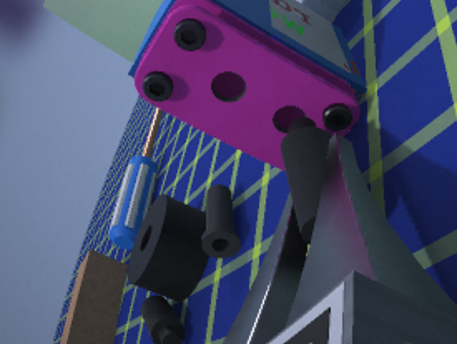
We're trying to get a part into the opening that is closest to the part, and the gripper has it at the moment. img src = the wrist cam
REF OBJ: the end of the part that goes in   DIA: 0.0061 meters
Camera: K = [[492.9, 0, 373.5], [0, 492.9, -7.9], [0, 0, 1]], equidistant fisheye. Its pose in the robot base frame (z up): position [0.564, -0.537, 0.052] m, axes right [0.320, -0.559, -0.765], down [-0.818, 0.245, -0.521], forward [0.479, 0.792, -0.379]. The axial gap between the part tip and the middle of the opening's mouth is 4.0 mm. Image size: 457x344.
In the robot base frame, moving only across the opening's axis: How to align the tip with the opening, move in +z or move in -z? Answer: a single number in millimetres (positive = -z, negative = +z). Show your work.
Move right ≈ -2.3 mm, along [0.52, -0.42, -0.74]
Move away from the camera ≈ 0.2 mm, along [-0.58, 0.47, -0.67]
z: -2.3 × -0.74 + 0.2 × -0.67 = 1.6 mm
Answer: -1.6
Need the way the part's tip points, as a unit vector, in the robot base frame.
[0.66, 0.75, 0.11]
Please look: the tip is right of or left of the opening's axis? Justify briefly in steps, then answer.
Tip at [302, 127], opening at [289, 119]
Gap along the axis ≈ 4.0 mm
Pushed straight in, it lands at [300, 117]
Its miss has a component of 10.6 px right
Scale that way ≈ 4.52 px/mm
Offset = 10.6 / 4.52 = 2.3 mm
Answer: Right
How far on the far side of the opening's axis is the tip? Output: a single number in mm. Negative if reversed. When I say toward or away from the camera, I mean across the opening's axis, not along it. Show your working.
Tip at [302, 127], opening at [289, 119]
Gap along the axis ≈ 4.0 mm
Pushed straight in, it lands at [300, 117]
Its miss has a component of 0.8 px towards the camera
Scale that way ≈ 3.75 px/mm
Offset = 0.8 / 3.75 = 0.2 mm
Answer: -0.2
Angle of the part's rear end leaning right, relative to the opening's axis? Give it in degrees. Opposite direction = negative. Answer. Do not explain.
+3
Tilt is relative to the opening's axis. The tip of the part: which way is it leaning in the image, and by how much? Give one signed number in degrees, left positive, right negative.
3°
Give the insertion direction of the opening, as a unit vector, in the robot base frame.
[0.63, 0.78, 0.00]
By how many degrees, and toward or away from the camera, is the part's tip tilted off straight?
6 degrees, toward the camera.
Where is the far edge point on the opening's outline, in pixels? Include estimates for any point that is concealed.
[292, 132]
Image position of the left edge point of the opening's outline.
[274, 122]
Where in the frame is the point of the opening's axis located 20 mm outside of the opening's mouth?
[299, 178]
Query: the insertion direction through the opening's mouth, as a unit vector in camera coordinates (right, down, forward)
[-0.23, -0.32, 0.92]
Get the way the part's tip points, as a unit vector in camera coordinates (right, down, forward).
[-0.29, -0.41, 0.86]
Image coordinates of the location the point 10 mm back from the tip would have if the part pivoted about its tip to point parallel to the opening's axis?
[307, 155]
